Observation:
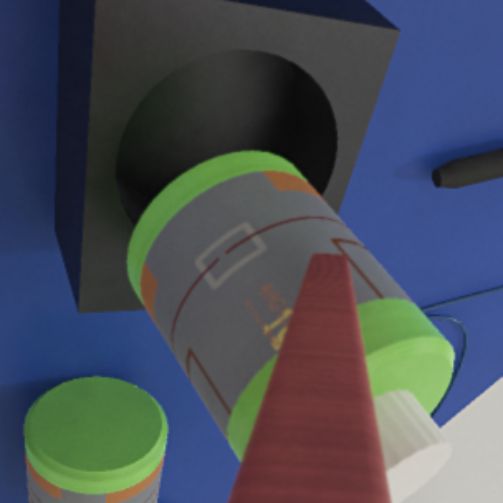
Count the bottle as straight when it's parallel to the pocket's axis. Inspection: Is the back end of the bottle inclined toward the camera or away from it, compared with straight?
The back end is inclined 10° away from the camera.
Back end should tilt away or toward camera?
toward
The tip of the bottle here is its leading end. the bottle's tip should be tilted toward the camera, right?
no
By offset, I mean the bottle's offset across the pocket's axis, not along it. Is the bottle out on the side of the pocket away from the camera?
Yes
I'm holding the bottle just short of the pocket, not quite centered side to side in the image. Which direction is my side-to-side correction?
Rightward.
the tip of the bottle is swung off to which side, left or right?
left
